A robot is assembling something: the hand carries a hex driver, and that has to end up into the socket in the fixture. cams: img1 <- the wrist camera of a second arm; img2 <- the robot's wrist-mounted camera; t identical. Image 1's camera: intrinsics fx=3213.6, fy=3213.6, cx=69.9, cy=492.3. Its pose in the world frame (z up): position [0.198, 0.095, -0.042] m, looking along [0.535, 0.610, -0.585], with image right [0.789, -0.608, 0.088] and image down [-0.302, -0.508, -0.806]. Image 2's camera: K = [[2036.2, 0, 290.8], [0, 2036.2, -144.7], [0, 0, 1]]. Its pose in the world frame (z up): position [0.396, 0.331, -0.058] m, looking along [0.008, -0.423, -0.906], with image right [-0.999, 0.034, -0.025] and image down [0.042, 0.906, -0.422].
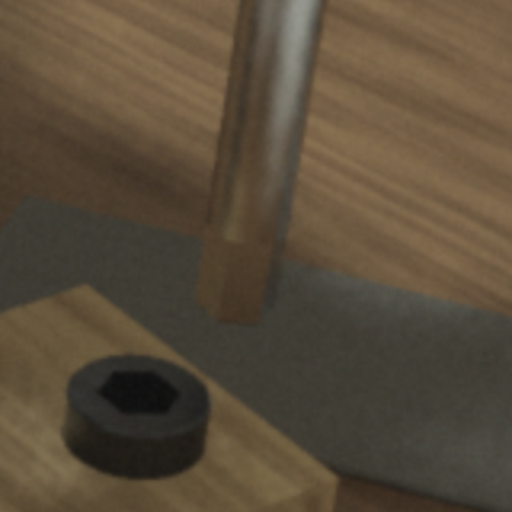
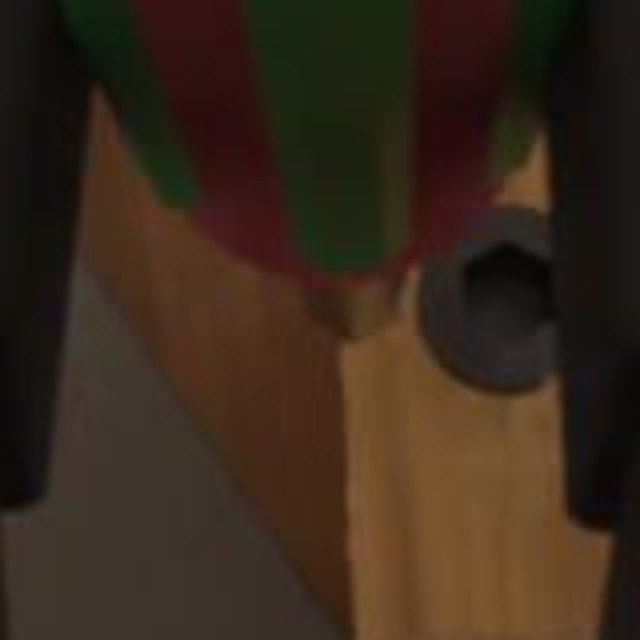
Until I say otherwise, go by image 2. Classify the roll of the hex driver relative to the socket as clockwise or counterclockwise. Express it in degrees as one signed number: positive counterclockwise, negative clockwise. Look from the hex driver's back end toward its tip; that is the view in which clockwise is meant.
-4.0
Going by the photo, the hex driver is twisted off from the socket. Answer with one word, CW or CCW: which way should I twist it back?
CCW
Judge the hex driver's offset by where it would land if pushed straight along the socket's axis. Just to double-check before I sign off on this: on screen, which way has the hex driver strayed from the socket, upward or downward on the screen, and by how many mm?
Downward, 1.4 mm
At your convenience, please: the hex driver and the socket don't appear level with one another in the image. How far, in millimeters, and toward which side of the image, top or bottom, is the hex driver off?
Toward the bottom, 1.4 mm
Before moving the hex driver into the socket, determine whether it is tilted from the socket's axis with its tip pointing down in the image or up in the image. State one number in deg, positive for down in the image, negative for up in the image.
-0.1
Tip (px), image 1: (234, 307)
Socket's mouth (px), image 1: (139, 392)
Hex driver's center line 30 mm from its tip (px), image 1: (276, 45)
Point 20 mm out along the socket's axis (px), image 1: (159, 223)
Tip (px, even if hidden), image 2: (355, 294)
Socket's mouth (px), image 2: (509, 291)
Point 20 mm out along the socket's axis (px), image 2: (528, 228)
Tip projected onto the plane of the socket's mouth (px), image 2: (355, 310)
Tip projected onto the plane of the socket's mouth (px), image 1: (227, 353)
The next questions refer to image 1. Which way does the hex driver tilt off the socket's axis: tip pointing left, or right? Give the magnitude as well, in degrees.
Left, 1.0 degrees
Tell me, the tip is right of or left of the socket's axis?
Right
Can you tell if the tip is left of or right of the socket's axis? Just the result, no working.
Right
